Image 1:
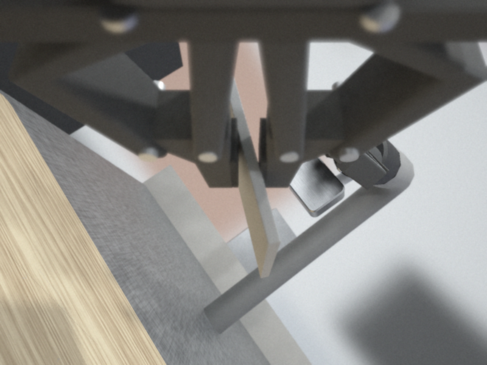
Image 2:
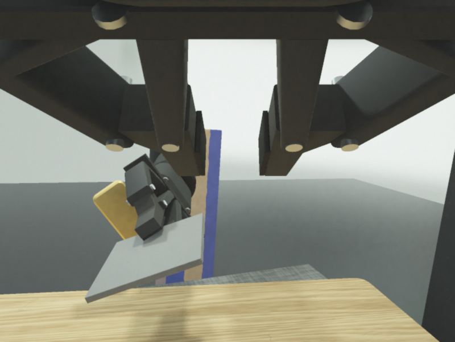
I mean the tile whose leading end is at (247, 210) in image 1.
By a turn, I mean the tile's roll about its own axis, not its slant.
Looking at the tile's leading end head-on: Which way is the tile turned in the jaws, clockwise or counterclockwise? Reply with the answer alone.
Clockwise

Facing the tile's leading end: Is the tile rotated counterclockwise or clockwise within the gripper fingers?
Clockwise

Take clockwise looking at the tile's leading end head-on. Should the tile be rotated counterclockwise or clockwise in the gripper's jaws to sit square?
Counterclockwise

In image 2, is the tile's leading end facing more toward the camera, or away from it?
Toward
